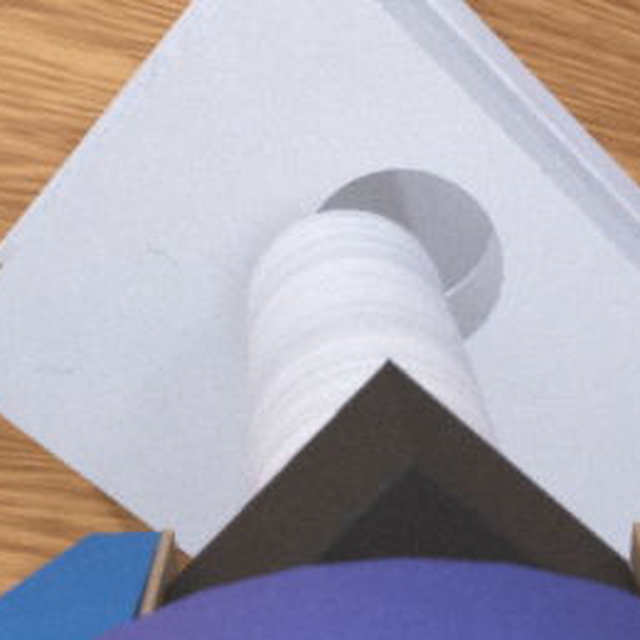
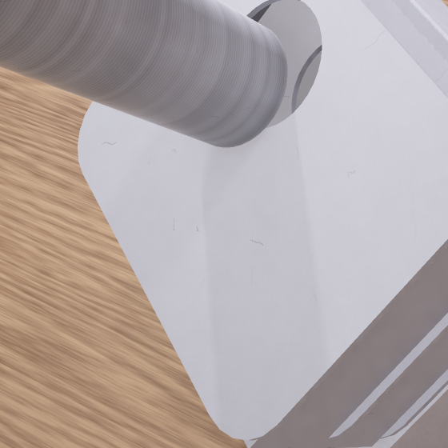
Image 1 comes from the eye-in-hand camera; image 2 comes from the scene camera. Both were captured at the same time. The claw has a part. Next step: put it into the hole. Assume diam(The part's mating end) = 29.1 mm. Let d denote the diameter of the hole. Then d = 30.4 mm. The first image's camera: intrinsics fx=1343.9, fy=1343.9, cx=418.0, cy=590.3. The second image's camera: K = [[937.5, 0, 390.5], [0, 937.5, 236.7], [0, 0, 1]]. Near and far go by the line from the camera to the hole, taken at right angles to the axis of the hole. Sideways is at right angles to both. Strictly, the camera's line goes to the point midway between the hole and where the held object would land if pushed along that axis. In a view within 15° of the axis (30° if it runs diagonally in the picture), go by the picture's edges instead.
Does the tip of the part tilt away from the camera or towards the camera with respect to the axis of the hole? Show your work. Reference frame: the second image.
If it were straight, the part would be seen about 49° from end-on
It's seen about 44° from end-on
Its tail end leans 49 - 44 = 5° towards the camera, so its tip points away from the camera
=> Away
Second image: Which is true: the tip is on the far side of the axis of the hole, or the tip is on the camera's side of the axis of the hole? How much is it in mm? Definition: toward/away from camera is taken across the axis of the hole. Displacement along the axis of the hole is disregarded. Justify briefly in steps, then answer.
The second image: tip at (235, 84), hole at (269, 62)
The first image: tip at (345, 307), hole at (401, 272)
Let g be the gap along the axis, d the offset away from the second image's camera, and s the offset downward in the second image
s ≈ 7.5 mm
In the second image it looks 5.0 mm out along the axis: 0.74 g + 0.67 d - 0.02 s = 5.0
In the first image it looks -8.3 mm across the axis (right is positive): -0.92 d - 0.39 s = -8.3
Solving: g = 1.7 mm, d = 5.8 mm
=> Far side, 5.8 mm
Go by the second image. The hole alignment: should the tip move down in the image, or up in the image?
Up
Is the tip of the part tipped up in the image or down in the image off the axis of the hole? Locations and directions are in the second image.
Down
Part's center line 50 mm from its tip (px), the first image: (374, 464)
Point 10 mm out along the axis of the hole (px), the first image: (401, 296)
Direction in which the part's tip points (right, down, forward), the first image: [-0.11, -0.54, 0.83]
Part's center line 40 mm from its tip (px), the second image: (98, 21)
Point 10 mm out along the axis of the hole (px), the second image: (237, 47)
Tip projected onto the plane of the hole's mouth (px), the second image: (240, 86)
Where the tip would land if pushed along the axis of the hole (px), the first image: (346, 303)
